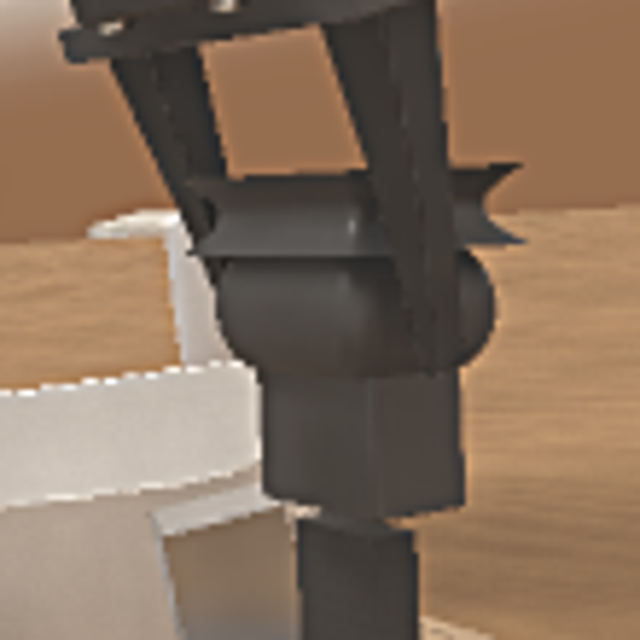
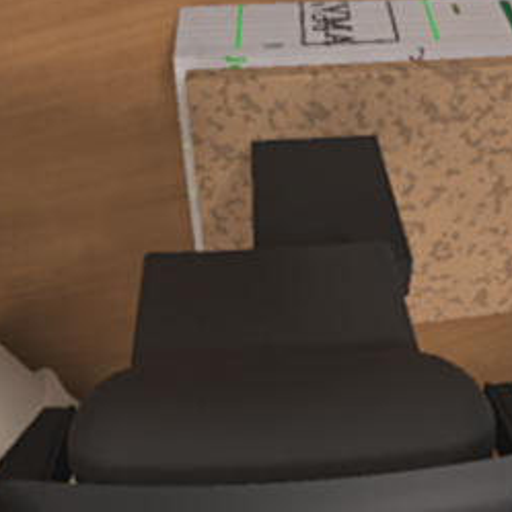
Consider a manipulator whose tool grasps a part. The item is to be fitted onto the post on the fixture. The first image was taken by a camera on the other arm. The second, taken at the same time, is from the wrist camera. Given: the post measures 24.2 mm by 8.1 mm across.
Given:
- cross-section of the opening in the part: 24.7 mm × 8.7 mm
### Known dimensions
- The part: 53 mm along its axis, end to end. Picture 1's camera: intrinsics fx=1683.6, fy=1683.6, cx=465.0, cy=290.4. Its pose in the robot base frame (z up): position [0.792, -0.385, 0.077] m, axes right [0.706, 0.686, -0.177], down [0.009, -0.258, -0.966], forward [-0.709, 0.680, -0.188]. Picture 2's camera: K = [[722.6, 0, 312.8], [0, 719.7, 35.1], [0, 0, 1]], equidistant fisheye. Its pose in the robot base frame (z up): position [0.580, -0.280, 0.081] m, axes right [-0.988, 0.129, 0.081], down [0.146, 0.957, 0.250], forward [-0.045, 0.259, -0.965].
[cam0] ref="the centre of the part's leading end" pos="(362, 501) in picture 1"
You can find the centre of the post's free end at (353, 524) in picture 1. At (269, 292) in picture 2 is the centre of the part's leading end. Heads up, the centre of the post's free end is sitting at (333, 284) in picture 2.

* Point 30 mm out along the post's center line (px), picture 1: (345, 347)
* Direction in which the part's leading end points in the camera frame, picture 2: [-0.10, -0.42, 0.90]
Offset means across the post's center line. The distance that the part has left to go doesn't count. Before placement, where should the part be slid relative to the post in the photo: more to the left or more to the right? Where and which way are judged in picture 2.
It should be slid more to the right.
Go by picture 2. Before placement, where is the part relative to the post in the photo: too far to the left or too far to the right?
It's too far to the left.
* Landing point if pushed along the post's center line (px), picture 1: (363, 538)
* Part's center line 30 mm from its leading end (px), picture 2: (283, 472)
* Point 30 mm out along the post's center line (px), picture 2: (358, 445)
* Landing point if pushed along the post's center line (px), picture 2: (267, 264)
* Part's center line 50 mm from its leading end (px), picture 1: (346, 192)
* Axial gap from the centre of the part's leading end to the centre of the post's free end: 6.0 mm
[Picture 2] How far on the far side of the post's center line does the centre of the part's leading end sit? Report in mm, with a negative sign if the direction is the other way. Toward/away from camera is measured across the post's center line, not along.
-5.5
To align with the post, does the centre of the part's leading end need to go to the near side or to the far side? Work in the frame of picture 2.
Far side
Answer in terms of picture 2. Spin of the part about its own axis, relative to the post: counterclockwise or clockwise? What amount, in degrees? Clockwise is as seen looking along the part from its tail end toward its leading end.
Clockwise, 1 deg
